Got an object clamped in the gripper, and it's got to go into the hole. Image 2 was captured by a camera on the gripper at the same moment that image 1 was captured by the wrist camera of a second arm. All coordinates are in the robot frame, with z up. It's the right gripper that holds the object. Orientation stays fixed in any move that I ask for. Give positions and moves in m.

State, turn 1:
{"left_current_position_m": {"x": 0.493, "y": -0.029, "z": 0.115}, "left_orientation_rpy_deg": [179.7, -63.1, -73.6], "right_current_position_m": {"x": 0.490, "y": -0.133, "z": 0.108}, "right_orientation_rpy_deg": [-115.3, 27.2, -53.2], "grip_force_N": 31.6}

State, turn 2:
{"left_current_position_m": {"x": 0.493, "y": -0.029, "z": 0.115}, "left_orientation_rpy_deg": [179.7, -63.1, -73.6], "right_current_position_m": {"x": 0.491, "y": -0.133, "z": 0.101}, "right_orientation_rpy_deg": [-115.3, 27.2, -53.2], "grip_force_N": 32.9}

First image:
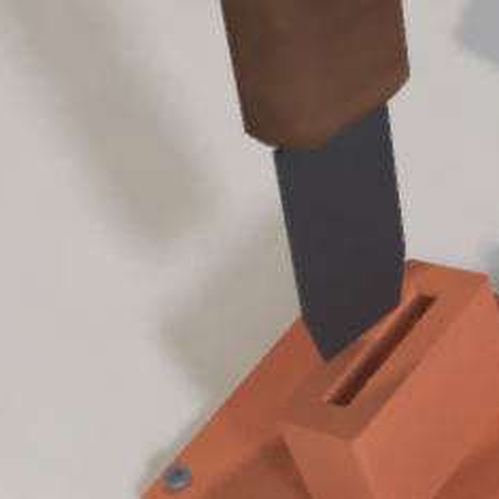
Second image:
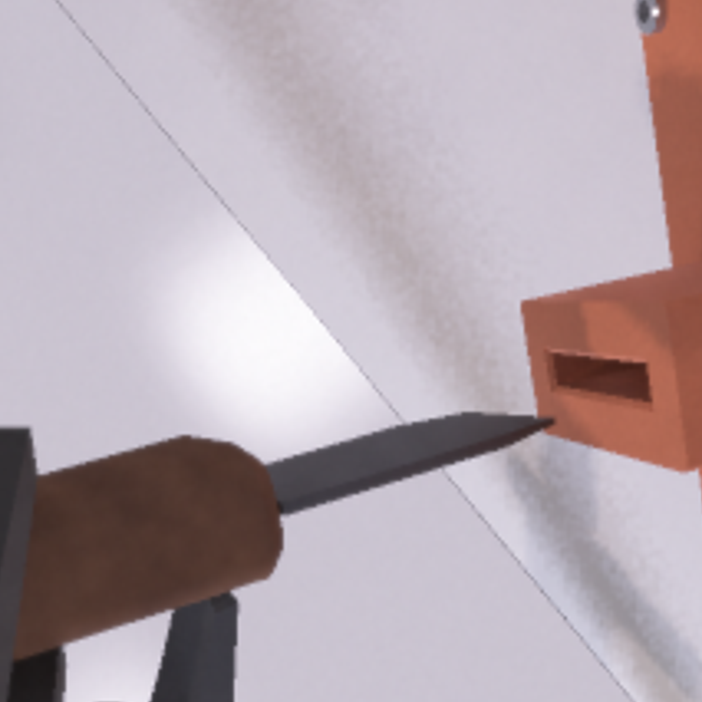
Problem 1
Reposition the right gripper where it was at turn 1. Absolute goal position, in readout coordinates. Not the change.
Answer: {"x": 0.490, "y": -0.133, "z": 0.108}
